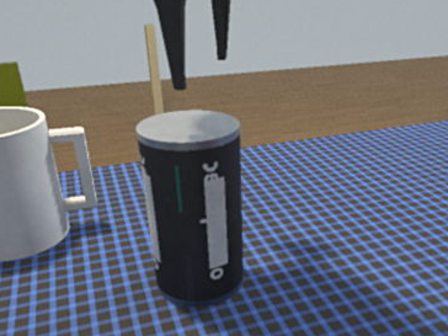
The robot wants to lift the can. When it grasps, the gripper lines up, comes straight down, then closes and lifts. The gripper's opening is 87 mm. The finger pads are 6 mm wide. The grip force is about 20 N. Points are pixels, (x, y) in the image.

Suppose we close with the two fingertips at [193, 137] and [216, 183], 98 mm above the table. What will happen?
It's held firmly, and lifts cleanly.
